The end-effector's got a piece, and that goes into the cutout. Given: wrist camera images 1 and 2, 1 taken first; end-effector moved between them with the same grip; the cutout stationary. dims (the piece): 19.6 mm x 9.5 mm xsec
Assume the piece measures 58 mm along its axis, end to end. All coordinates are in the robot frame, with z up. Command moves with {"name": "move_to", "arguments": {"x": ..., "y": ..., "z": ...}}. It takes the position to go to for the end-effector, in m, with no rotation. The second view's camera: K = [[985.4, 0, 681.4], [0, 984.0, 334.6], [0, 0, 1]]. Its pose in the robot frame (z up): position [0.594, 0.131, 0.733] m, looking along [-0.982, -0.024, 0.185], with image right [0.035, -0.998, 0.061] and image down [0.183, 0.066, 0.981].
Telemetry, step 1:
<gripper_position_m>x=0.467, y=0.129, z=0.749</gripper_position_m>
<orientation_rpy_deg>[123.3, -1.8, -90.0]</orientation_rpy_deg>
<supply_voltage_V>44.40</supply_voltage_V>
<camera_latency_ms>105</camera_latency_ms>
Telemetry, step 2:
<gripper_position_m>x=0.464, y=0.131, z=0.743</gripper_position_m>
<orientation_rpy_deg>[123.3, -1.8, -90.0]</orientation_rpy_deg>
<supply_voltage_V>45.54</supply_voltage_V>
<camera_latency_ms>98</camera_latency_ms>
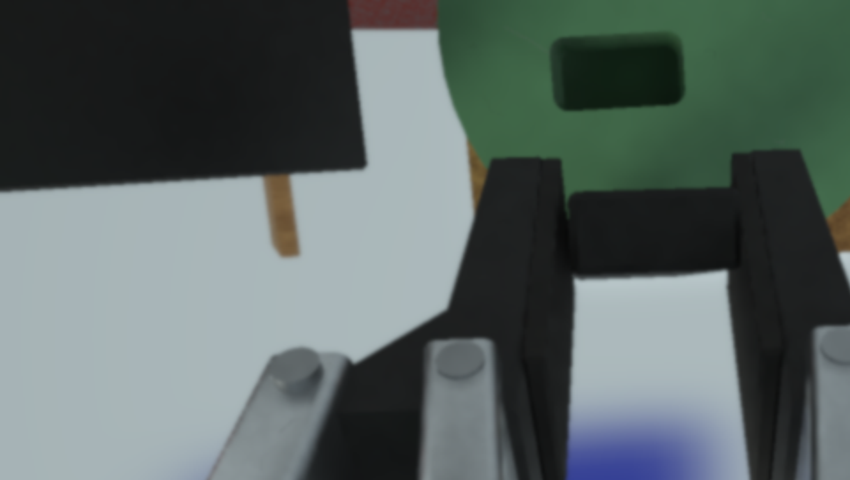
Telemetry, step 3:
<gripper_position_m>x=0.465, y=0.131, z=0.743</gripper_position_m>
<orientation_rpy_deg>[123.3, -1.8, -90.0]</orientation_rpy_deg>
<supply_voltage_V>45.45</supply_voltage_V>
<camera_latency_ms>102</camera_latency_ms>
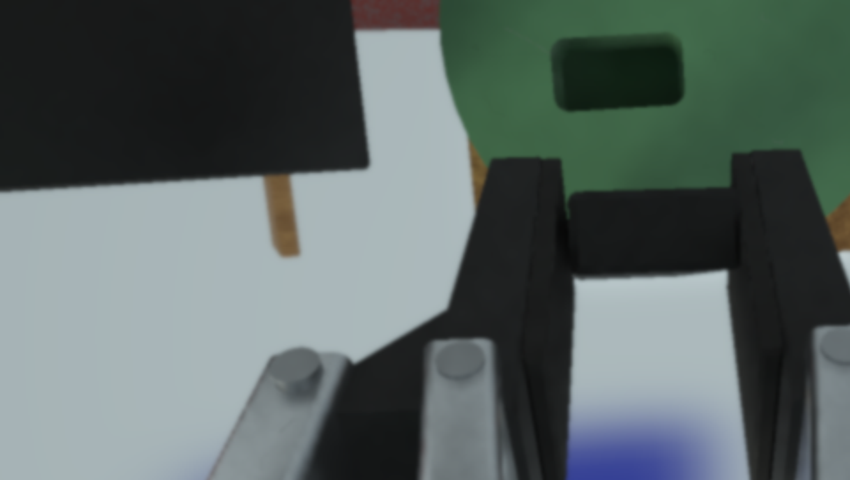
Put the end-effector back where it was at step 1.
{"name": "move_to", "arguments": {"x": 0.467, "y": 0.129, "z": 0.749}}
